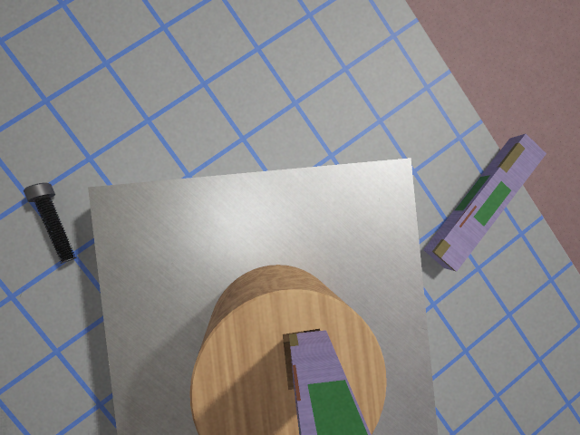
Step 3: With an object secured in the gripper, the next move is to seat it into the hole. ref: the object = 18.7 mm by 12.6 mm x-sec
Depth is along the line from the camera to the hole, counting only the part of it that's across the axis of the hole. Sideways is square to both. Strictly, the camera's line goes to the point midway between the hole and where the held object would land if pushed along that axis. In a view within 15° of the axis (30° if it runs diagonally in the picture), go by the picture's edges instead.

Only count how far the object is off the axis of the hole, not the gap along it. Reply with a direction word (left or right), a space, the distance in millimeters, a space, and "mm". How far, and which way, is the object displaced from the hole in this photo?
right 1.7 mm

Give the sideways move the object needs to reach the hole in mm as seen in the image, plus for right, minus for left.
-1.7 mm

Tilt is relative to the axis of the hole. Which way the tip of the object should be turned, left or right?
It should be turned to the left.
